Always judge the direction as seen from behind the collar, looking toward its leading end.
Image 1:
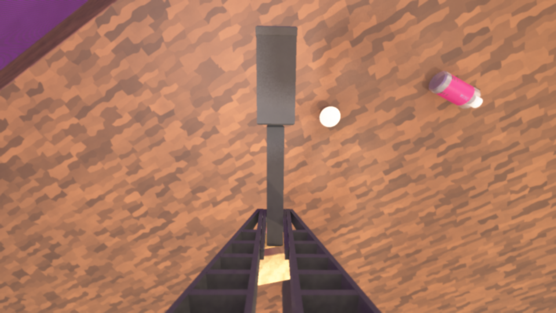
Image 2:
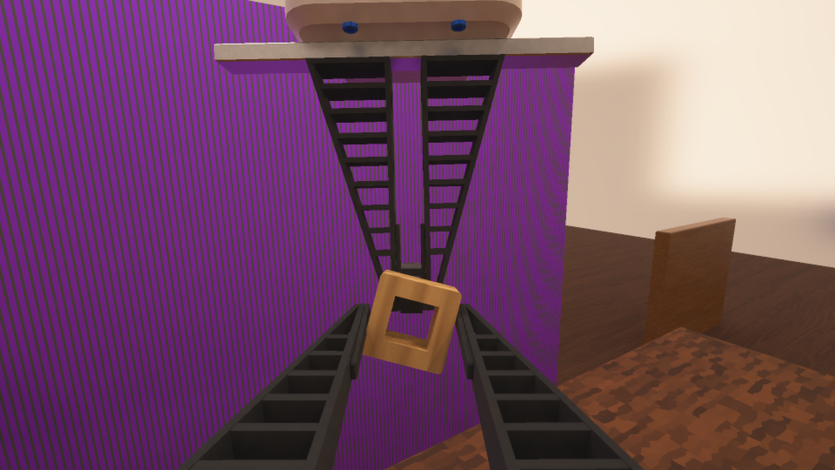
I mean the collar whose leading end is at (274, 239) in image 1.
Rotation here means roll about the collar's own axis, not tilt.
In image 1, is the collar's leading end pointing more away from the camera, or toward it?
toward
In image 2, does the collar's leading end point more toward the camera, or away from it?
away
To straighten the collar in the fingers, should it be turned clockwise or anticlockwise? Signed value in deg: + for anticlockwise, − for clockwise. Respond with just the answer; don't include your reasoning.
+14
